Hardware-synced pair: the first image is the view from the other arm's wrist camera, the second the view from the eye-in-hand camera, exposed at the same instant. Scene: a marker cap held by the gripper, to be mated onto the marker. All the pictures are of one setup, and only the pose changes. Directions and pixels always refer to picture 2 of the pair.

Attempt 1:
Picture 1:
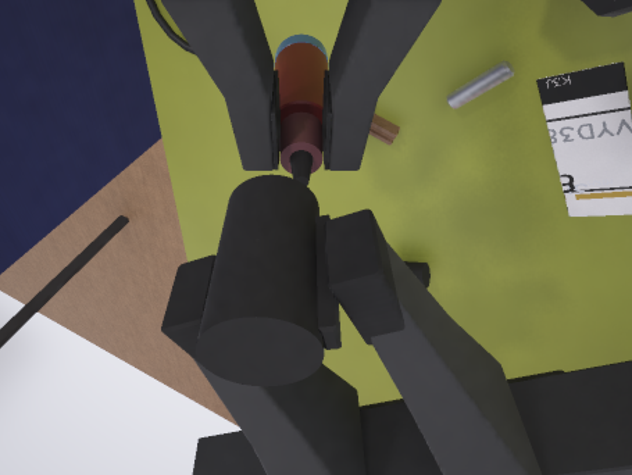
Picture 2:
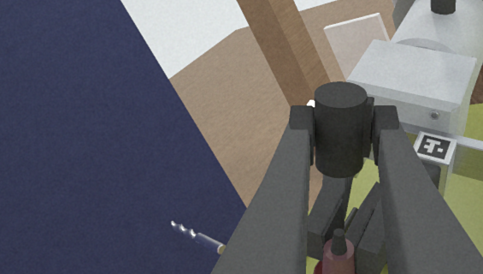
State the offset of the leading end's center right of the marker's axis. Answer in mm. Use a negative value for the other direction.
-0.3

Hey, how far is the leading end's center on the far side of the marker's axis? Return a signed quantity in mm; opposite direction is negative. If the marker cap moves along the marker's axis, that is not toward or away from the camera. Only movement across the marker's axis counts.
+13.6

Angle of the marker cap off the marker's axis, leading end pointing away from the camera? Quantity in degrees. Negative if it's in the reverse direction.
-2
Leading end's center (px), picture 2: (339, 163)
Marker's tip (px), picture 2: (339, 232)
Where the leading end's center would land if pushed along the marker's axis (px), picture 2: (338, 206)

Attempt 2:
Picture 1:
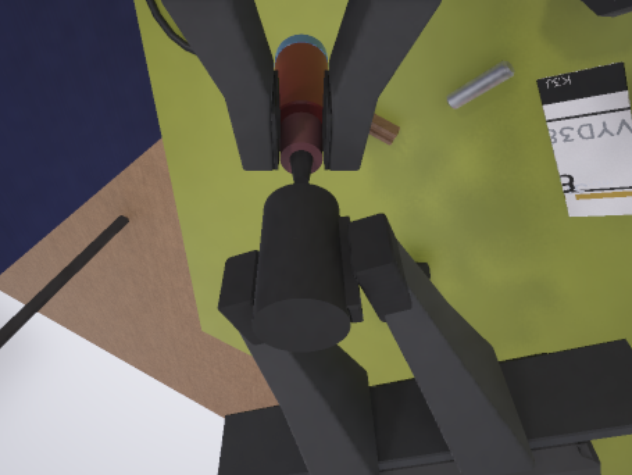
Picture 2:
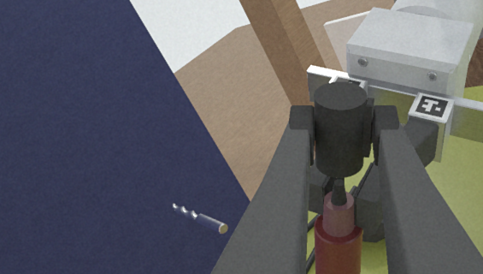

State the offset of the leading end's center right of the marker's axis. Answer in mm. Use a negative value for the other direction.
0.0

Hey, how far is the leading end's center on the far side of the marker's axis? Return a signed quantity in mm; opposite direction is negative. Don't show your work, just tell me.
0.0

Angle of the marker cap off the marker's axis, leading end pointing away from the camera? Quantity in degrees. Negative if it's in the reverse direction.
0
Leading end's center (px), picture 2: (339, 162)
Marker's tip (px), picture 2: (339, 182)
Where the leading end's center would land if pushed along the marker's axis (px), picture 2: (339, 182)
